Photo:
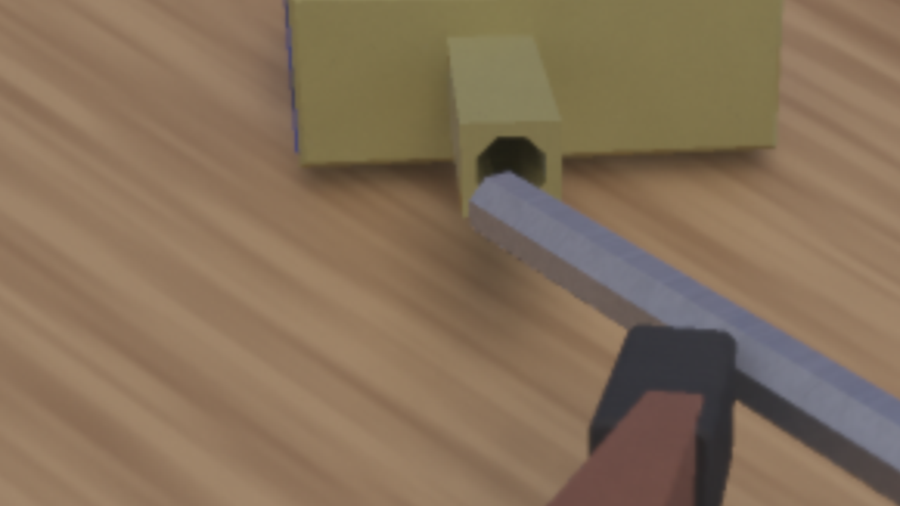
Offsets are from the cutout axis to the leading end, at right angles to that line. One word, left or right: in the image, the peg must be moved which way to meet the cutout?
right
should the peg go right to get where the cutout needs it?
yes
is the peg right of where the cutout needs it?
no
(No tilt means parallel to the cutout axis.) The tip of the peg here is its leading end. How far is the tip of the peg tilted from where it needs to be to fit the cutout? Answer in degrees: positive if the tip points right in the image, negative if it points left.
-27.8°
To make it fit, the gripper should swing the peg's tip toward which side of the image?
Right
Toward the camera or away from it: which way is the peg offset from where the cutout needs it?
Toward
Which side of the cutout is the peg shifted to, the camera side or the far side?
The camera side, 3.3 mm.
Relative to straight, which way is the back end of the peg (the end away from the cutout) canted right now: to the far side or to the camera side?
Far side
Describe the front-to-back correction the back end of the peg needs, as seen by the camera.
Leaning toward the camera
